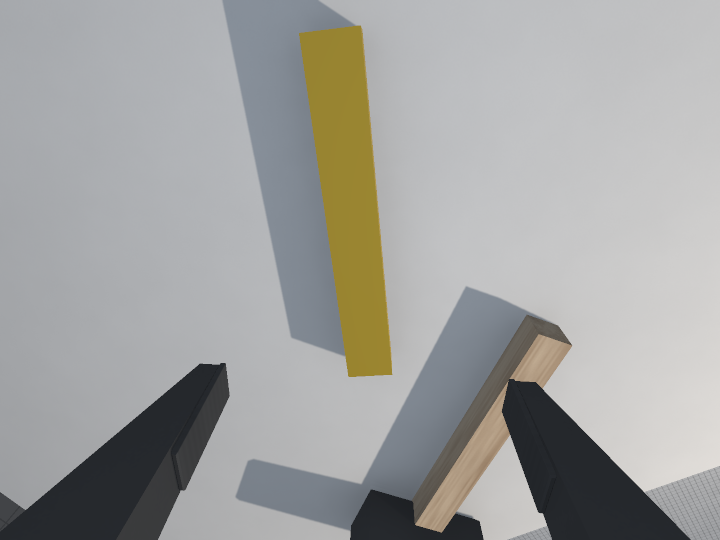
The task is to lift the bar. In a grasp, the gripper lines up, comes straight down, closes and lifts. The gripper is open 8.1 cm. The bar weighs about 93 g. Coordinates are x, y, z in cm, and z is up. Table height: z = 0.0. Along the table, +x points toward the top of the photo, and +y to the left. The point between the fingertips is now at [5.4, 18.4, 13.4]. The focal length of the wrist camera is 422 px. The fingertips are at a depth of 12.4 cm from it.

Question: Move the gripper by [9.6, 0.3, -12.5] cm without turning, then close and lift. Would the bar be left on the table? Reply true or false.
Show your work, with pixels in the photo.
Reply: Open fingertips: [281, 41] and [455, 47]
Their height above the table: 0.9 cm
Way in: clear.
The fingers overlap it by 1.0 cm from their tips.
Width at the pads: 2.7 cm
Once gripped, the pads press on it head-on.
Weight: about 93 g
Center of mass: [354, 226], 9.1 cm horizontally from the middle of where it's gripped
The pads can hold that.
Answer: false

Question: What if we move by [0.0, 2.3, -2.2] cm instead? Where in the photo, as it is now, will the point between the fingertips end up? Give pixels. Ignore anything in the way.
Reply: [300, 342]

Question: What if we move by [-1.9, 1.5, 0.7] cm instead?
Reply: [312, 452]
